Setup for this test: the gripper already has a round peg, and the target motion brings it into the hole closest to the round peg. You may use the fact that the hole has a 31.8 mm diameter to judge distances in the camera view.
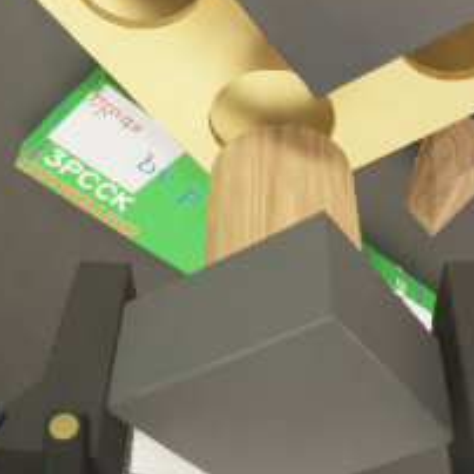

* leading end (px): [281, 180]
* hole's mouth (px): [271, 121]
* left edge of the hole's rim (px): [208, 121]
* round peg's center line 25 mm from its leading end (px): [283, 264]
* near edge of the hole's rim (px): [272, 69]
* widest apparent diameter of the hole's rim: 127 px
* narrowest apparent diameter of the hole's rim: 98 px
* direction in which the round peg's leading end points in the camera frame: [0.00, -0.64, 0.77]
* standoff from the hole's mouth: 2.49 cm
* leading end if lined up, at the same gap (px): [270, 192]
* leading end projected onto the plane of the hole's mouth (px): [281, 109]
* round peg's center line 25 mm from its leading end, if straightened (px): [280, 268]
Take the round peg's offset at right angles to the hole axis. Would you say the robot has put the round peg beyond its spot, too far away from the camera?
No
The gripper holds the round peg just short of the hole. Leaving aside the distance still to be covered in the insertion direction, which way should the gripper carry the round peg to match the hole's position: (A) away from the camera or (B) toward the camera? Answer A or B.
A
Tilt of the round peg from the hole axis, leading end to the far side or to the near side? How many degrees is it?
3° to the far side
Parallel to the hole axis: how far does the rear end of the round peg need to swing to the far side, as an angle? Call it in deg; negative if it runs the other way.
3
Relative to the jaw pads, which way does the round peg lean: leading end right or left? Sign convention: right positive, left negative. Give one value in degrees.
-1
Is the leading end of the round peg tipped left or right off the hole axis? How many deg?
1° left
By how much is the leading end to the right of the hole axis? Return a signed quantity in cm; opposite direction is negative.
0.23
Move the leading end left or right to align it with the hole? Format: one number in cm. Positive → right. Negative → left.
-0.23
